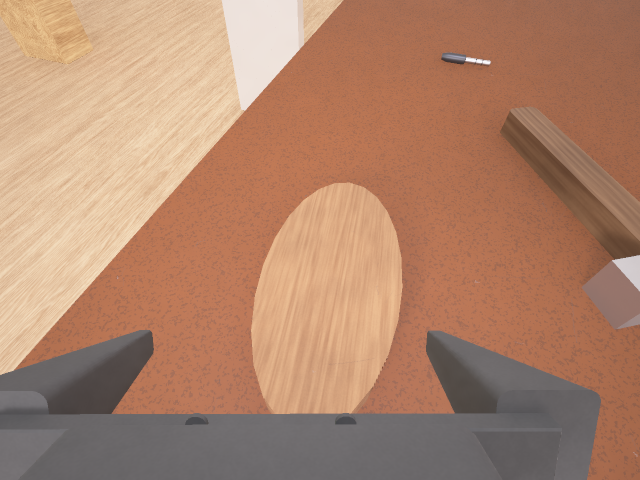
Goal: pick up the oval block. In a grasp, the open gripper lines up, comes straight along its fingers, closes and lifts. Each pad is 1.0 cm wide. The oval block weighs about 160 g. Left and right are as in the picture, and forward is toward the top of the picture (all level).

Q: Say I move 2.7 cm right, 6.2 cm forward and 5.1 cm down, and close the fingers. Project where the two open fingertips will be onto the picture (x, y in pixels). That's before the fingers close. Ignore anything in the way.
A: [255, 278] and [430, 279]

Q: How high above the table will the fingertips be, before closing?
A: 1.4 cm

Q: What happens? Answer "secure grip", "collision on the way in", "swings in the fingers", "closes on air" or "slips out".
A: secure grip

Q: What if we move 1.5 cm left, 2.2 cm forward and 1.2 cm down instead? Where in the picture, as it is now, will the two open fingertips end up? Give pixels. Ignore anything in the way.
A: [144, 306] and [379, 306]

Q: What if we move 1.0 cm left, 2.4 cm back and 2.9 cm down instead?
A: [136, 425] and [396, 424]

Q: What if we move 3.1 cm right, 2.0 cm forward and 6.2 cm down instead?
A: [257, 352] and [447, 352]

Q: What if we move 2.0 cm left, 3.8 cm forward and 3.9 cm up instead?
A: [93, 203] and [380, 205]
